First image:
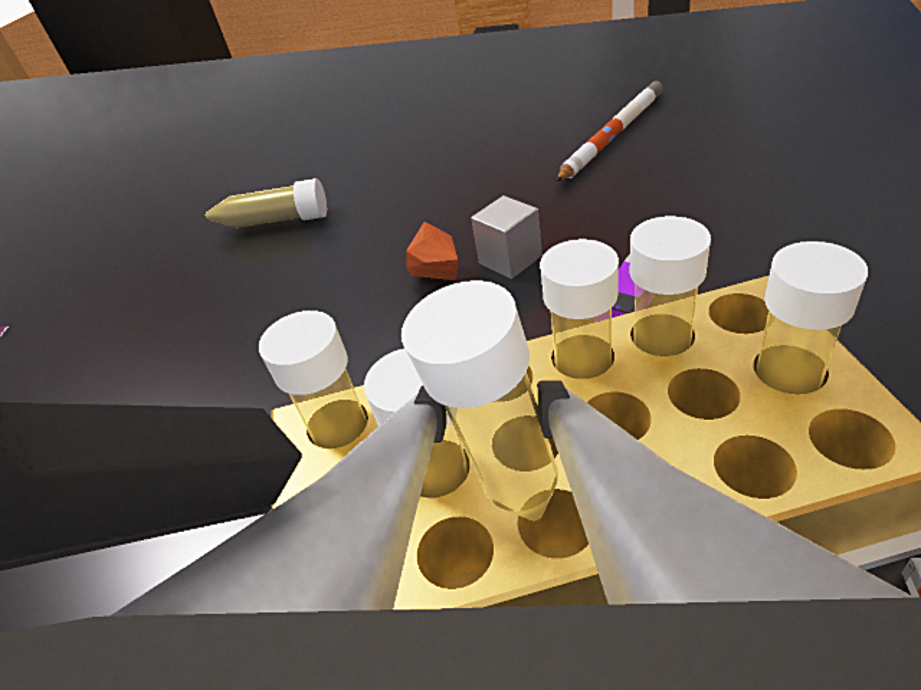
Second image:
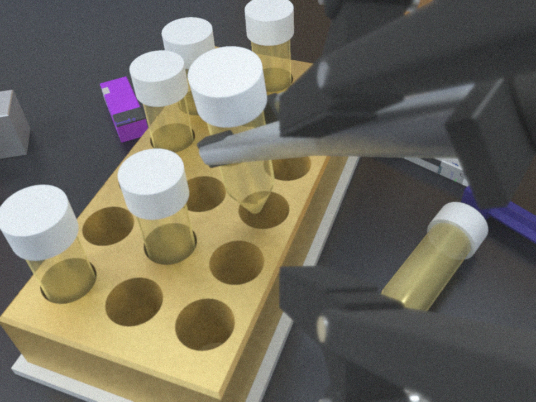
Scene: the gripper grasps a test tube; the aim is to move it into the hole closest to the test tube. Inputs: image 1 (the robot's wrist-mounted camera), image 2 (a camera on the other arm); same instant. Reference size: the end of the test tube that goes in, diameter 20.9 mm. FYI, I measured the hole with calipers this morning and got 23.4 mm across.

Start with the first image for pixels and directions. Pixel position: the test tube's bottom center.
(534, 512)

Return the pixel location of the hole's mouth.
(556, 522)

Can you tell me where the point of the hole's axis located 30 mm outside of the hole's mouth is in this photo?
(549, 463)

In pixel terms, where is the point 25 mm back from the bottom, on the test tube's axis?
(515, 464)

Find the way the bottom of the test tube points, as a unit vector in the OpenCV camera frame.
[0.28, 0.69, 0.66]

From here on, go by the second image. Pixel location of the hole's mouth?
(263, 209)

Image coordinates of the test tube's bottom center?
(255, 208)

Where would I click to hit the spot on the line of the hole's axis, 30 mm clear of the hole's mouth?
(260, 161)

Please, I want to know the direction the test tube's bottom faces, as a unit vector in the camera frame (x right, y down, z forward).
[0.11, 0.59, 0.80]

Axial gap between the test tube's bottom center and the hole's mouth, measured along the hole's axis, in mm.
6 mm

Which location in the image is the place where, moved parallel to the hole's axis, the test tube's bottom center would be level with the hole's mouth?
(256, 218)

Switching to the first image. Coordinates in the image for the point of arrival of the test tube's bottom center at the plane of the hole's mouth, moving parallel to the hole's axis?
(536, 523)

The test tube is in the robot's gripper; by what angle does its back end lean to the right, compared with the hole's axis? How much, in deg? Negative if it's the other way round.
-7

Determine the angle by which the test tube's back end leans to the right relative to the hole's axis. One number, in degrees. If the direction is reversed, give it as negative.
-7

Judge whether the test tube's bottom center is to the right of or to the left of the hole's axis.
left

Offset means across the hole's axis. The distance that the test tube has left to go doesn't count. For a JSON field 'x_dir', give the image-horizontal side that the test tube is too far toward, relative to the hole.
left

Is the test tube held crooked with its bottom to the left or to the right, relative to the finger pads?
right
